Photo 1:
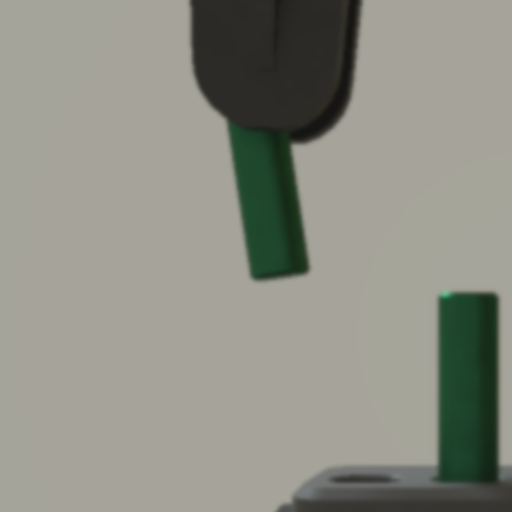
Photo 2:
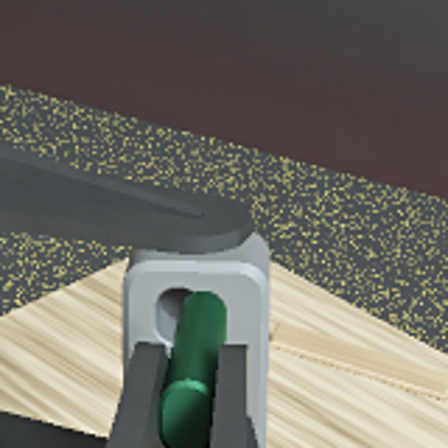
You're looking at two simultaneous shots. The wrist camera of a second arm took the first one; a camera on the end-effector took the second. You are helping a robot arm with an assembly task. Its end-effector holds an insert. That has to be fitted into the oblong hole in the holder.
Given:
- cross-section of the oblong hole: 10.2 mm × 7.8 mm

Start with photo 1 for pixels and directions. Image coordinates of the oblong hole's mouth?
[366, 478]

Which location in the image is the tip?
[281, 277]

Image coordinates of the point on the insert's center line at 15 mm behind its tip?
[265, 178]

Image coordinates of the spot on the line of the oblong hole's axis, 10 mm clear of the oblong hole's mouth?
[366, 408]

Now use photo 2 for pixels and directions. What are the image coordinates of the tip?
[203, 320]

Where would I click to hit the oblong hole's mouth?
[178, 317]

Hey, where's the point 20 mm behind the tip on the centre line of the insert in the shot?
[195, 369]

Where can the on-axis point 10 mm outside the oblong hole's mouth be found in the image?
[173, 345]

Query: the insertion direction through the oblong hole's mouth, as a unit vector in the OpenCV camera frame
[0.01, -0.28, 0.96]

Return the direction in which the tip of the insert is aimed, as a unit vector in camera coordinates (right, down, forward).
[0.00, -0.13, 0.99]

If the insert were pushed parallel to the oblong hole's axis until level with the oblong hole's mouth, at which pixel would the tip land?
[213, 240]

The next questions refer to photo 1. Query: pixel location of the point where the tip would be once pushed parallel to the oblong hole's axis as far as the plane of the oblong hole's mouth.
[281, 472]

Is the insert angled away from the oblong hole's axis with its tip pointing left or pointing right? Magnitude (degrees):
8° right

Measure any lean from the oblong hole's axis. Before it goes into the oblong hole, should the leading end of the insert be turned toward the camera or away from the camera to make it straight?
away

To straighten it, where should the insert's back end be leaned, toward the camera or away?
It should be leaned toward the camera.

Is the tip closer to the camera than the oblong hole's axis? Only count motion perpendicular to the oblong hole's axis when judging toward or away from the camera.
No

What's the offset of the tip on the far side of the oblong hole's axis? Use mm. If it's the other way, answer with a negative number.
9
